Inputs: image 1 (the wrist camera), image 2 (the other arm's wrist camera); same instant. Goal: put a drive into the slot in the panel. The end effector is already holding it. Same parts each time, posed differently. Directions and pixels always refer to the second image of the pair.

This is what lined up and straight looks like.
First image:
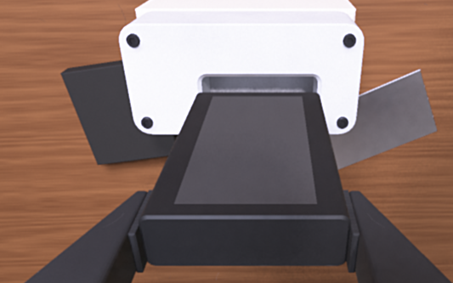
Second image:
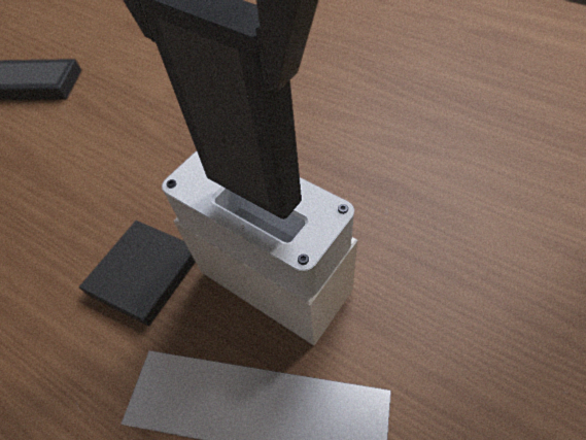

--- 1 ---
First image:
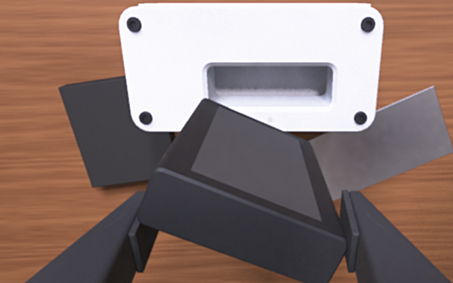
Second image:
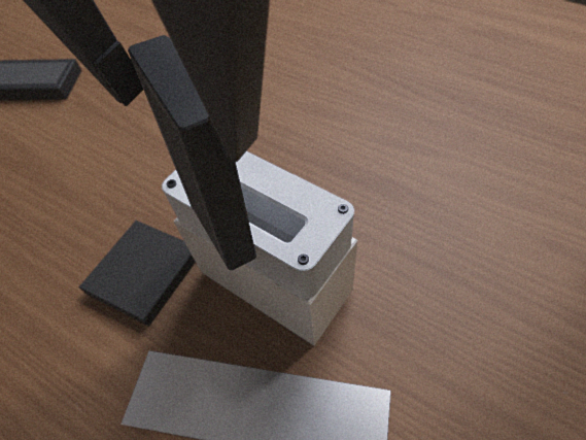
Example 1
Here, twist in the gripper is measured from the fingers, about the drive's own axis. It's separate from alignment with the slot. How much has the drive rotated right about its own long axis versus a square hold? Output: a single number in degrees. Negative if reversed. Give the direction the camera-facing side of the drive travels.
-23.9
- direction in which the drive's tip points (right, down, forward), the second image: [0.01, 0.53, 0.85]

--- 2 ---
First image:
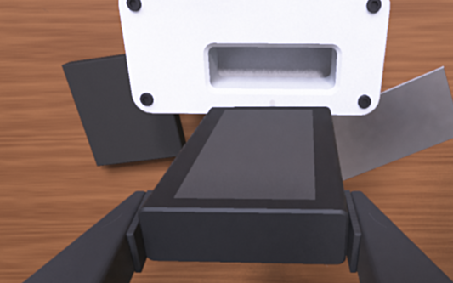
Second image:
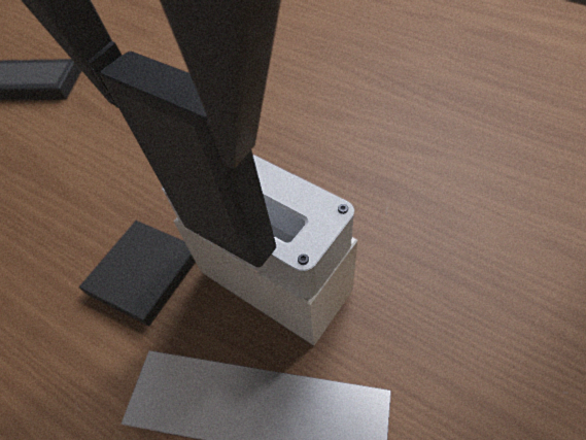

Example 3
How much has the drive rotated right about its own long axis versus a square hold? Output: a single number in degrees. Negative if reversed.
+1.1
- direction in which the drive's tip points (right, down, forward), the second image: [0.08, 0.54, 0.84]

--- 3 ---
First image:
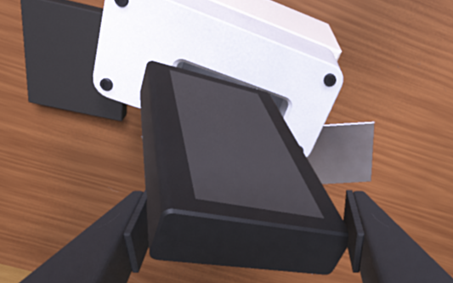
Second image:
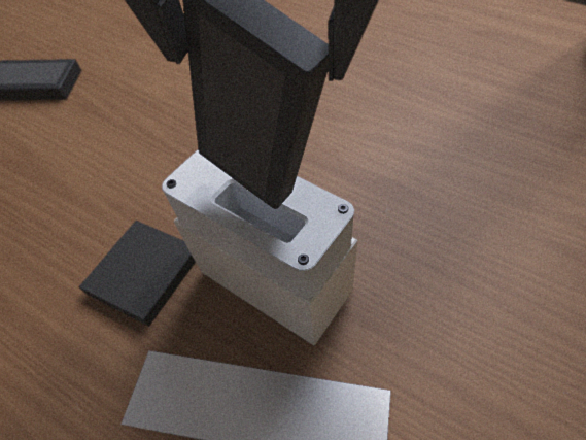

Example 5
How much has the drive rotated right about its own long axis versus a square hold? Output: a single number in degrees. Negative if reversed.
-22.3
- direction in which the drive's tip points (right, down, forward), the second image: [-0.18, 0.38, 0.91]
